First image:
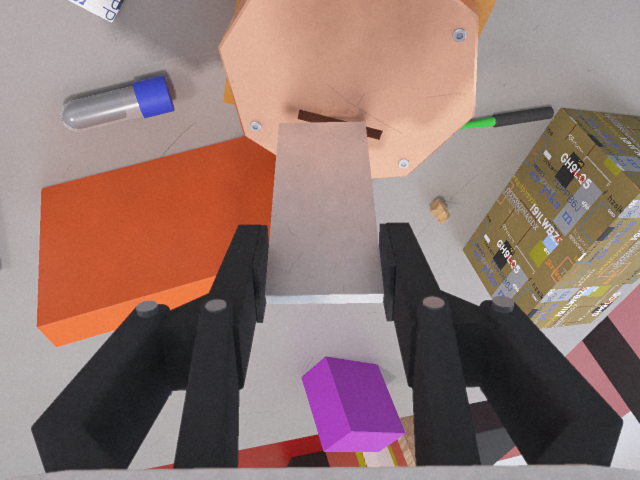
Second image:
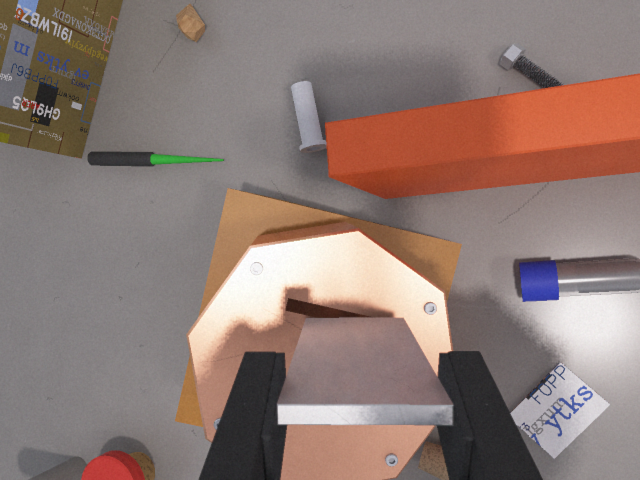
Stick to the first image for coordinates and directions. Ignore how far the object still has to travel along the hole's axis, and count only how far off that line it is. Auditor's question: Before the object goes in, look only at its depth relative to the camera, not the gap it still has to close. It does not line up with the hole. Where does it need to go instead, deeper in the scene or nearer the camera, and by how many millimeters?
Deeper in the scene, 1 mm
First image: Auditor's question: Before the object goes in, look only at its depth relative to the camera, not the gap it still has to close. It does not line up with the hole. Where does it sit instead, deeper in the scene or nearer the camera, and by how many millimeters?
Nearer the camera, 1 mm
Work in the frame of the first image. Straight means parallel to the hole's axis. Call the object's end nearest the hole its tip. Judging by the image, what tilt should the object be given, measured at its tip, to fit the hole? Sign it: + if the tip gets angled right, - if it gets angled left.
6°
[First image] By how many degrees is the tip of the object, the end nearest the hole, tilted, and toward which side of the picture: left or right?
6° to the left
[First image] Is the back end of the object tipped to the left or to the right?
right
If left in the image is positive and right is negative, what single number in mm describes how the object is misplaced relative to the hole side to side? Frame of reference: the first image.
+7 mm
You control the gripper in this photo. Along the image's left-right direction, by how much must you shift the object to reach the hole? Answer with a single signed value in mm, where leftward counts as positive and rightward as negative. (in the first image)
-7 mm
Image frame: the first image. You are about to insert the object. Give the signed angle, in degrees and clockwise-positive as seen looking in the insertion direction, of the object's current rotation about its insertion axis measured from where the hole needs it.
-14°
